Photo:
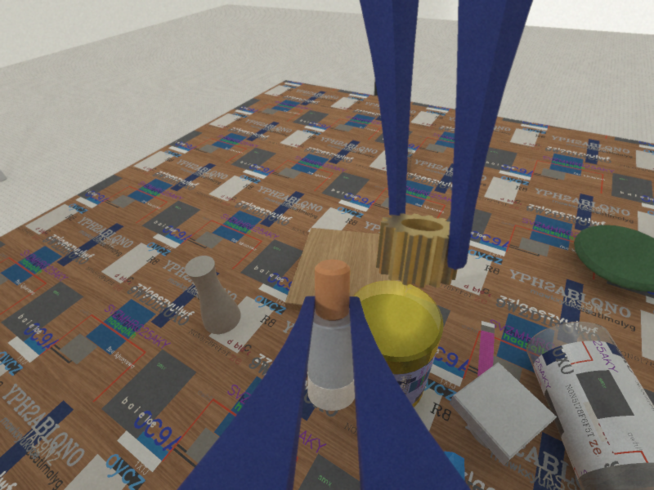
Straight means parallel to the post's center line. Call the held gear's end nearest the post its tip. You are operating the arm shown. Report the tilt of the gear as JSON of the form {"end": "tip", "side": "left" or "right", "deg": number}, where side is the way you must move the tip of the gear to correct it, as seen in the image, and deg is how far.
{"end": "tip", "side": "right", "deg": 3}
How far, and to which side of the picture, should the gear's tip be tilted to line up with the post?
3° to the right
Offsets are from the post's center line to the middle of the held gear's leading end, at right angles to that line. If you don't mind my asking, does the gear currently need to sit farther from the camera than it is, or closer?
farther
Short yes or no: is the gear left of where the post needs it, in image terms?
No
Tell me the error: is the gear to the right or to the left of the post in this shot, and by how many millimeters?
To the right, 30.6 millimeters
